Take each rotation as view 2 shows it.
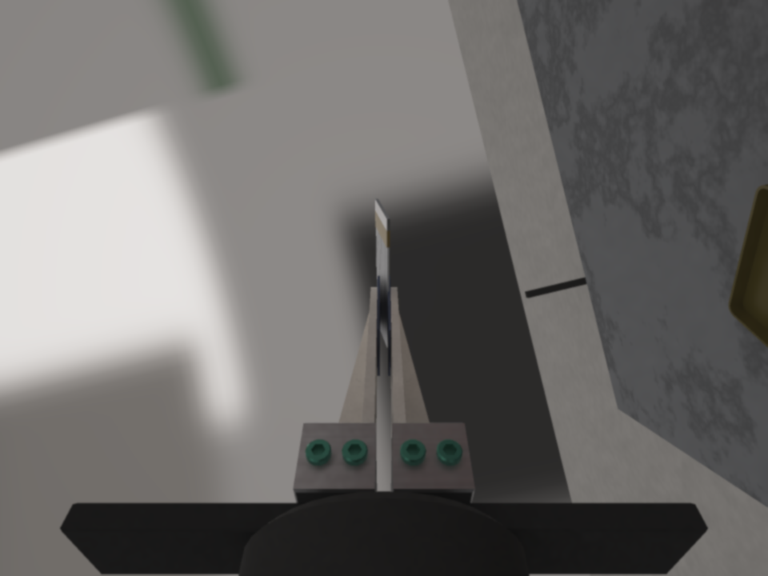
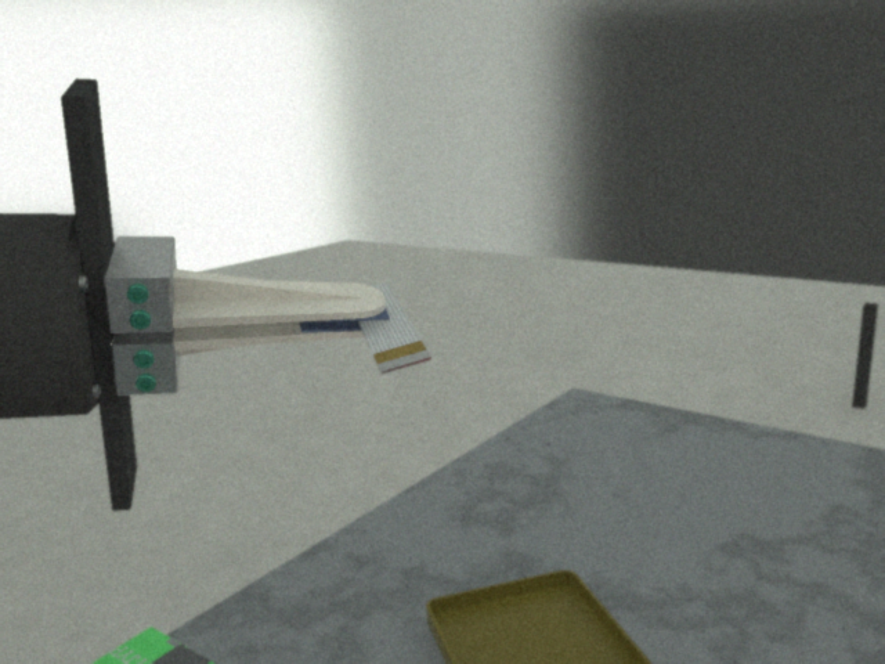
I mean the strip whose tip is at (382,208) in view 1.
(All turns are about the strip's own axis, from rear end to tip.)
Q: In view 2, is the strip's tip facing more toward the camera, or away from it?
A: Toward
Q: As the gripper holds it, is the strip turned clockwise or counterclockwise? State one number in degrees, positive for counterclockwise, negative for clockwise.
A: 14
